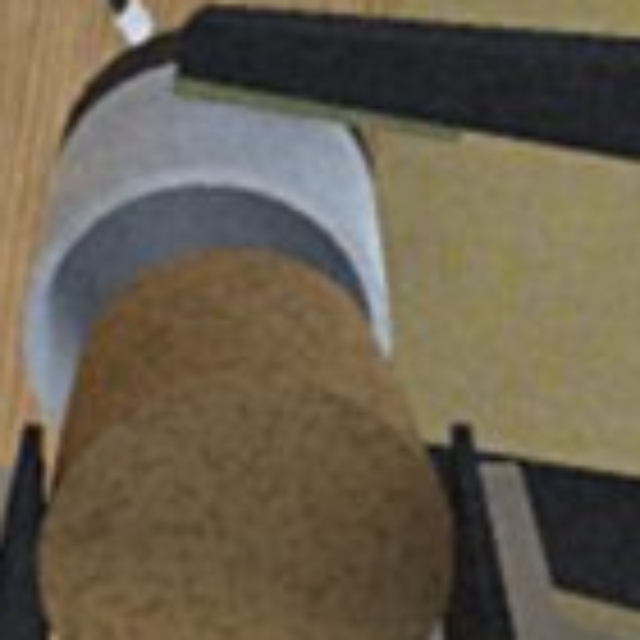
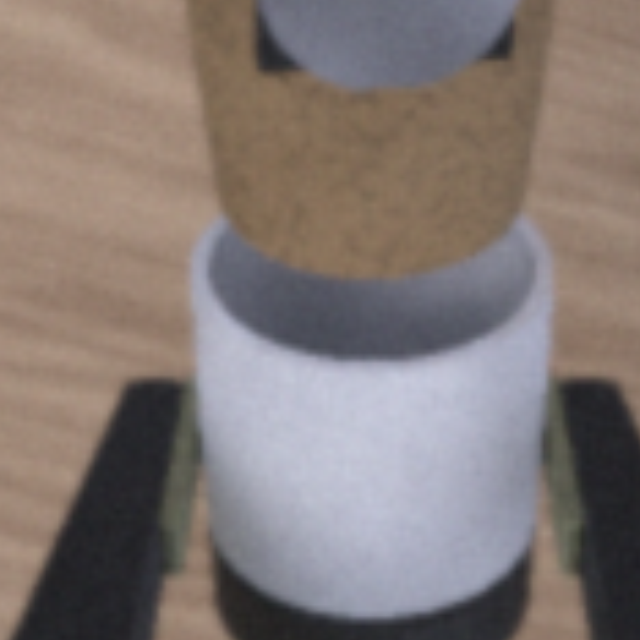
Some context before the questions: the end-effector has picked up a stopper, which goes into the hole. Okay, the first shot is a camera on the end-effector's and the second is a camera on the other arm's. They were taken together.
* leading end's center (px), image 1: (230, 390)
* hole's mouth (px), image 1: (206, 339)
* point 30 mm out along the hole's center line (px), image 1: (200, 508)
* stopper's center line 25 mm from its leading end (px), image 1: (246, 545)
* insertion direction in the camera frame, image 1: [0.00, -0.42, 0.91]
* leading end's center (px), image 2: (371, 185)
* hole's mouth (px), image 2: (371, 262)
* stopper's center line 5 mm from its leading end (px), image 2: (371, 137)
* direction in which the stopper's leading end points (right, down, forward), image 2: [0.01, 0.85, 0.52]
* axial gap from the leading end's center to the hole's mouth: 9.5 mm
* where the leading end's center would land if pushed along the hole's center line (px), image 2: (371, 276)
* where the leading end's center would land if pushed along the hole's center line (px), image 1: (230, 341)
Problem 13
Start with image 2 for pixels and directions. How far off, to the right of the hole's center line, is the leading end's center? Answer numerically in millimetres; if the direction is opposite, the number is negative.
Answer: 0.0
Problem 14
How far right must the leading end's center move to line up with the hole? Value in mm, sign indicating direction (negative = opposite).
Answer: 0.0
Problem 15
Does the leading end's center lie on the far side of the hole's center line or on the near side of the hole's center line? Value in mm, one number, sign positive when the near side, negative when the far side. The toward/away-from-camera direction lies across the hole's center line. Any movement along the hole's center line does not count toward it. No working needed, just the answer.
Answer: +2.2
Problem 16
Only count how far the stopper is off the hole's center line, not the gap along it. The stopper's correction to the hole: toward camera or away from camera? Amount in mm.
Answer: Away from camera, 2.2 mm.
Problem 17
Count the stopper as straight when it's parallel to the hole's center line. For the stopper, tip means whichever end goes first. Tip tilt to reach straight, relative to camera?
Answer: 3° toward the camera.
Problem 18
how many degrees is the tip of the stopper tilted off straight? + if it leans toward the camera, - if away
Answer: -3°
